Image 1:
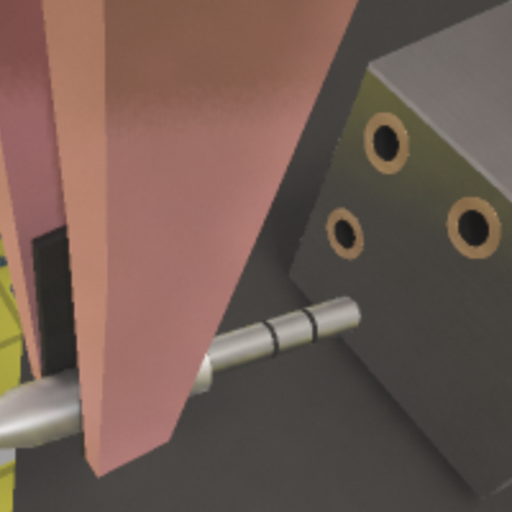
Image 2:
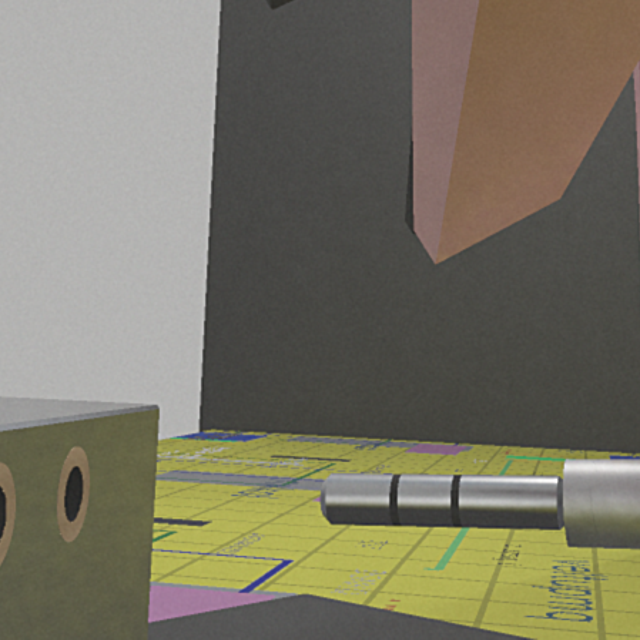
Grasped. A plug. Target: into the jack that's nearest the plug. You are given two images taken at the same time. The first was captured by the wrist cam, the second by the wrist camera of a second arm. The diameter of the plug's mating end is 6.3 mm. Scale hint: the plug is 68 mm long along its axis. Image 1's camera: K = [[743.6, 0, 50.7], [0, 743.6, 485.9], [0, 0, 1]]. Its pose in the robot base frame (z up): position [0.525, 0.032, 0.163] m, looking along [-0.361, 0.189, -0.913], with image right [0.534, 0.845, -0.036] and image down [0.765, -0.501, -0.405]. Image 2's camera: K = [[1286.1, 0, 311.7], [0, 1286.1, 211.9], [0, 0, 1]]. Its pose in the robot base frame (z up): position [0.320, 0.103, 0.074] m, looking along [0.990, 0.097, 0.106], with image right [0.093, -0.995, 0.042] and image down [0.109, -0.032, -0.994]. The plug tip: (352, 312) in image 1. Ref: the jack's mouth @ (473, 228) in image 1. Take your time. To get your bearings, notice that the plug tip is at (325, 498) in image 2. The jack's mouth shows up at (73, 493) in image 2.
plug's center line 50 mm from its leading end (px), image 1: (86, 397)
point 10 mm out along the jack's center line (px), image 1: (430, 249)
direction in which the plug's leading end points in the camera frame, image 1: [0.93, -0.31, 0.16]
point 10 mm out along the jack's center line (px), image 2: (150, 498)
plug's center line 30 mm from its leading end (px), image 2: (567, 503)
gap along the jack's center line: 31 mm
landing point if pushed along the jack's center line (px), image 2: (85, 484)
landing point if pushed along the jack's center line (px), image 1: (492, 241)
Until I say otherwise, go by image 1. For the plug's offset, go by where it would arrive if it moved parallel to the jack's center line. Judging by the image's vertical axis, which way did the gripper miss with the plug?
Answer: Down
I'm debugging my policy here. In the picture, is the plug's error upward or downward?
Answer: Downward
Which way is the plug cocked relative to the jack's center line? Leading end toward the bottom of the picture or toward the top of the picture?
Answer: down
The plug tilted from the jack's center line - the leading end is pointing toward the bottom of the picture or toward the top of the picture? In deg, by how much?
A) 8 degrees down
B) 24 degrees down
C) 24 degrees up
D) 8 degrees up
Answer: A
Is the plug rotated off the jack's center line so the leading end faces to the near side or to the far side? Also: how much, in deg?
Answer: 0 degrees
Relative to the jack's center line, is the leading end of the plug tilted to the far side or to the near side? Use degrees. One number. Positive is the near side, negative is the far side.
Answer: 0
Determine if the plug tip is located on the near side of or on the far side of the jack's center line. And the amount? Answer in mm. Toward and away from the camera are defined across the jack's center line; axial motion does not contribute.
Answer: near side, 3 mm
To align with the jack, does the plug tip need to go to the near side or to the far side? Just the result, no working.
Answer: far side
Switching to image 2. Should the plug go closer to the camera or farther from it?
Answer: Closer
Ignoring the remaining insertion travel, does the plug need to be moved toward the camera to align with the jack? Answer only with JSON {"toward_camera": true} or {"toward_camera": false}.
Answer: {"toward_camera": true}
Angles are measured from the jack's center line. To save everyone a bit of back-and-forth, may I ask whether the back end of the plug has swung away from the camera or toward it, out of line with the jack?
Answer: Toward
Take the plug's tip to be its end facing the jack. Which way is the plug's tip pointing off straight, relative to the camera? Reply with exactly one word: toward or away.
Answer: away
